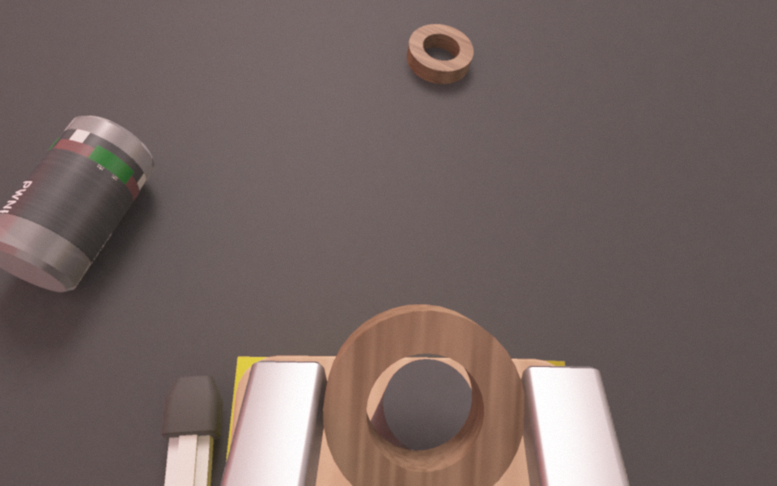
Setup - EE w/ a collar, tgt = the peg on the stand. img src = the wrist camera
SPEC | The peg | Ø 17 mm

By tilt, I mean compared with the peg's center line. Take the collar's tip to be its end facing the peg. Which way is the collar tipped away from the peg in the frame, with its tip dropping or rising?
rising

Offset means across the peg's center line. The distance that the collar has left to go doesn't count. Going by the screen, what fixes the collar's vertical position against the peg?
Bring it higher

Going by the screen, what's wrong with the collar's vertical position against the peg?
It's low

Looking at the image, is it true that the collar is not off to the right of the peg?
Yes

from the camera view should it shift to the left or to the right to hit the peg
to the right

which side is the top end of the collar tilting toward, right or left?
left

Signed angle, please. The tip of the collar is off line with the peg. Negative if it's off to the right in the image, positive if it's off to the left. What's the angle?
-2°

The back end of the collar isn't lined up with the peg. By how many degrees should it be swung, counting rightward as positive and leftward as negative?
+2°
